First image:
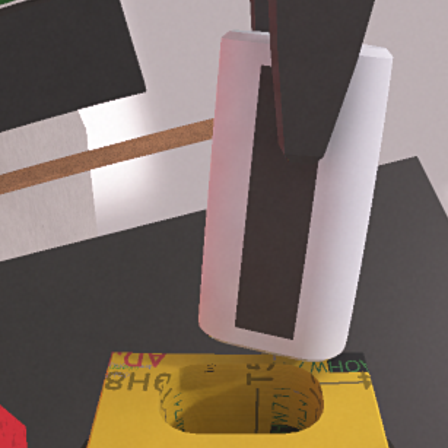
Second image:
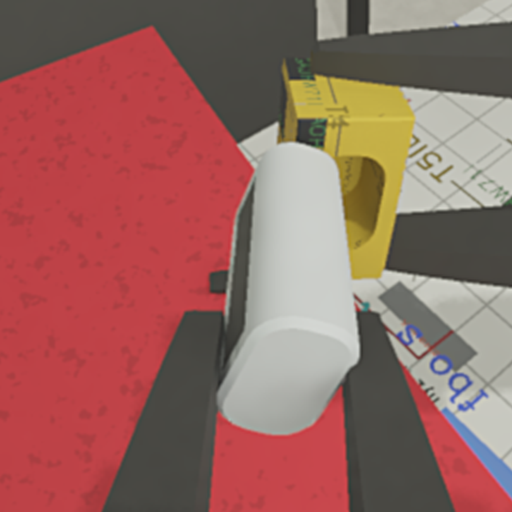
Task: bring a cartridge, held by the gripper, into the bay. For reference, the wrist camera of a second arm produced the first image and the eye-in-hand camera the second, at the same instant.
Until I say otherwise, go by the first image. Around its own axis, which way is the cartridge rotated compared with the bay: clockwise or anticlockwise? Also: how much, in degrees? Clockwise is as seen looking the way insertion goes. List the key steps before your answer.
Across its tip, its midline runs from (209, 318) to (338, 346)
Matched to the bay, that would run from (205, 327) to (338, 336)
So it's rolled about 17° clockwise
=> 17 degrees clockwise
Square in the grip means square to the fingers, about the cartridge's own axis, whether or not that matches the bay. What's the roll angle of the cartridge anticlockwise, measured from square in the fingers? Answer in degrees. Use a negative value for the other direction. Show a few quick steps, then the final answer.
Across its tip, its midline runs from (209, 318) to (338, 346)
Square in the fingers, that would run from (205, 330) to (337, 334)
So it's rolled about 21° clockwise
=> -21
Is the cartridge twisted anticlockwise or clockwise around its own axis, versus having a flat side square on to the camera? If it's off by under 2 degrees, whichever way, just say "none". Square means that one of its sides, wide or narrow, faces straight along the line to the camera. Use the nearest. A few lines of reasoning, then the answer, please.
Across its tip, its midline runs from (209, 318) to (338, 346)
Square to the camera, that would run from (206, 323) to (338, 341)
So it's rolled about 10° clockwise
=> Clockwise
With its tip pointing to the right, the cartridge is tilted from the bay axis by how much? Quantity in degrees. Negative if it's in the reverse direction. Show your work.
Tip at (272, 332)
30 mm back along its center line: (290, 195)
If it were straight, that would be at (277, 201)
The difference has a component of 13.8 px to the right
At about 5.38 px/mm, that's 13.8 / 5.38 = 2.6 mm
Its rear end leans asin(2.6 / 30) = 5° that way, so its tip points to the left
=> -5
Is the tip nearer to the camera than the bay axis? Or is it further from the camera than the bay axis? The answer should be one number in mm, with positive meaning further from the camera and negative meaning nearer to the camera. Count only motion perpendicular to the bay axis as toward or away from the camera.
15.5
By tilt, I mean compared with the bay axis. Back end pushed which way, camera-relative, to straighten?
Toward the camera.
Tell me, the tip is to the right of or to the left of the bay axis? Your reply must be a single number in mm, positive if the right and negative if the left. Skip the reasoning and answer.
5.9
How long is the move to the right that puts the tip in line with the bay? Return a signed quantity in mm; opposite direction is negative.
-5.9
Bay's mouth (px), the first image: (241, 397)
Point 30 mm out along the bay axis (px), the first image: (241, 262)
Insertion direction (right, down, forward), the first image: [0.00, 0.91, 0.42]
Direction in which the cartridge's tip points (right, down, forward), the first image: [-0.09, 0.95, 0.31]
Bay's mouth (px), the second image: (342, 206)
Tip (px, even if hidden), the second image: (285, 196)
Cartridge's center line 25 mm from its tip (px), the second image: (285, 262)
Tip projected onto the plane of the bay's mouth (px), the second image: (283, 186)
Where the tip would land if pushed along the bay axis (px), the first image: (271, 347)
